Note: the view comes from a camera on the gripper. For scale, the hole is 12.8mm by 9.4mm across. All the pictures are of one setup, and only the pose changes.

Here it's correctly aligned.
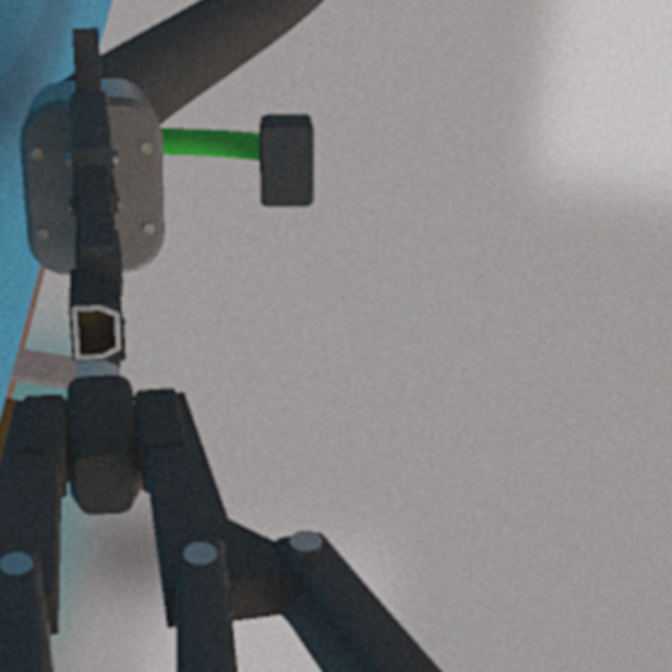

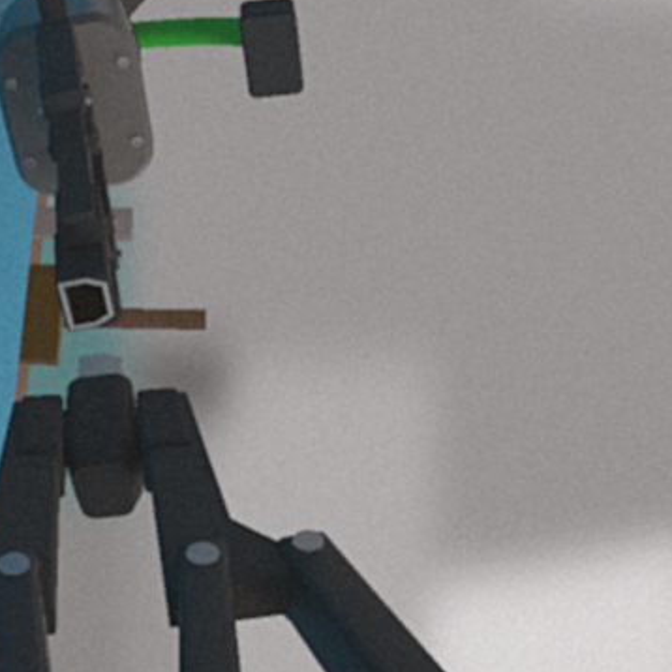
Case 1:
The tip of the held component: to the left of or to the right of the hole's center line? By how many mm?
right, 2.4 mm
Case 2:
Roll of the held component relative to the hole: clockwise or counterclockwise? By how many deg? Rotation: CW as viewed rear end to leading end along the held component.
clockwise, 1.4 degrees
